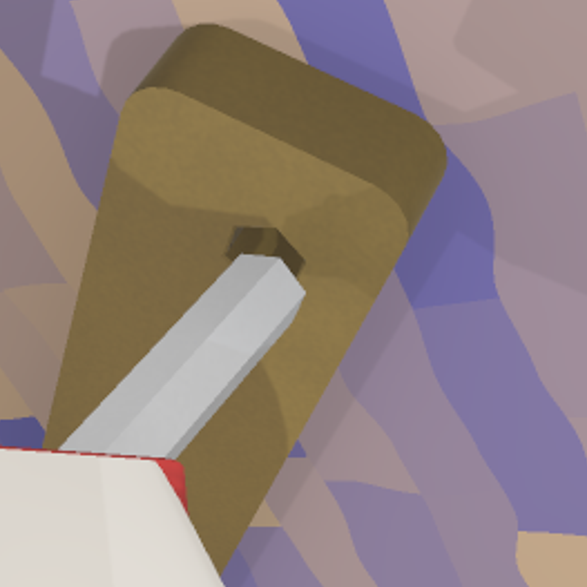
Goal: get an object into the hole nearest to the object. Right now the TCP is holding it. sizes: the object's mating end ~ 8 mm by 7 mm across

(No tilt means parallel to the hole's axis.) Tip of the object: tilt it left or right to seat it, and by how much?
Left by 7°
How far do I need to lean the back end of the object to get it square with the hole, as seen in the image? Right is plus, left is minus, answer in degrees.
7°
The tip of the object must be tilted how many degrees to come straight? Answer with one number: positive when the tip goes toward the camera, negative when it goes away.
+2°
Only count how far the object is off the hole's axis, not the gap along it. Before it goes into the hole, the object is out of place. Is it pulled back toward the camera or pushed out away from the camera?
Pulled back
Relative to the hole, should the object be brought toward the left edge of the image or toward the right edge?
It should be brought toward the left edge.
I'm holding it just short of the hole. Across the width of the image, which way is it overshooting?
To the right.
